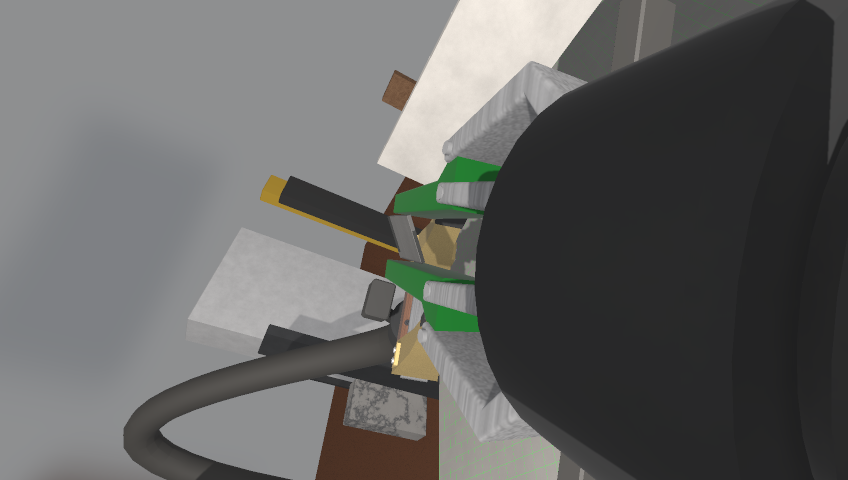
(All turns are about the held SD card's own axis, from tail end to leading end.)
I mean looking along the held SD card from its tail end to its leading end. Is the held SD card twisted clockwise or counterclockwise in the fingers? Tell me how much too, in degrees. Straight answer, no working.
26 deg counterclockwise

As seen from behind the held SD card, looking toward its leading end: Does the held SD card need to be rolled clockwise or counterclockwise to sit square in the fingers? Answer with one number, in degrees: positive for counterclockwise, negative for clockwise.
-26

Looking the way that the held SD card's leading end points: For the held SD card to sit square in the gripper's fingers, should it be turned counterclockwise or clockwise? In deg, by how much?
26 deg clockwise

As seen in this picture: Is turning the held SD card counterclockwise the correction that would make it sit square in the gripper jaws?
No
